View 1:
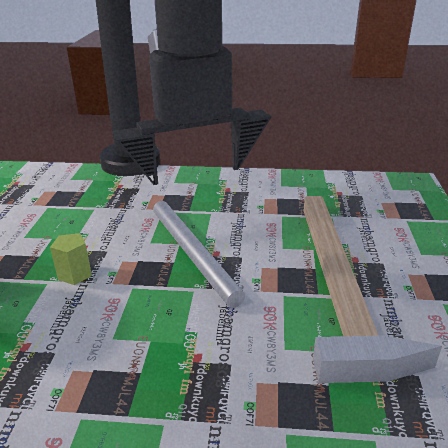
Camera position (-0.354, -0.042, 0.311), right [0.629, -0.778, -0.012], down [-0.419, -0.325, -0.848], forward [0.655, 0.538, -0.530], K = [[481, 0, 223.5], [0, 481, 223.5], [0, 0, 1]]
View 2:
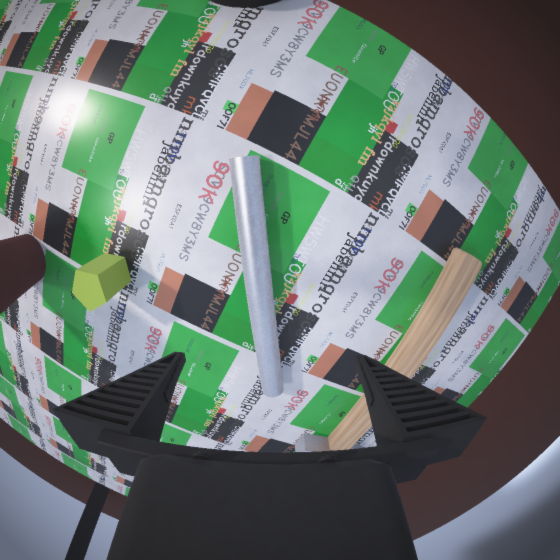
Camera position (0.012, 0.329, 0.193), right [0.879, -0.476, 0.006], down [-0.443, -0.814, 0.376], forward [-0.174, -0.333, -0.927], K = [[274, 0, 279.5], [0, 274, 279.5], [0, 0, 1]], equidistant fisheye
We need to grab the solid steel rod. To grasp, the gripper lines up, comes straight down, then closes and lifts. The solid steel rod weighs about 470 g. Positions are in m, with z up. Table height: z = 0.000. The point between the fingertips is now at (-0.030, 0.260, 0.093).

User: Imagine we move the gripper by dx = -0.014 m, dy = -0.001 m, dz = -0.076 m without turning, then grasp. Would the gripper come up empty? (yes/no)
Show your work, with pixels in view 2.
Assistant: Open fingertips: (201, 300) and (312, 302)
Their height above the table: 0.016 m
Way in: clear.
The fingers overlap it by 0.003 m from their tips.
They meet a corner or a slope.
That's too steep for friction to hold.
Answer: yes

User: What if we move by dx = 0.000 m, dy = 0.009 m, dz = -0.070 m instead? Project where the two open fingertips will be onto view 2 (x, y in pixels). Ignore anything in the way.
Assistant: (207, 284) and (325, 286)

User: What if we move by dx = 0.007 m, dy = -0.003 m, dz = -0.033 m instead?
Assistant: (214, 321) and (355, 322)

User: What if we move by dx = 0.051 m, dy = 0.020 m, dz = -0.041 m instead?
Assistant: (260, 247) and (402, 252)

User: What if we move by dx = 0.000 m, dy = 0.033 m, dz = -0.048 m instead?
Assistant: (178, 266) and (314, 268)
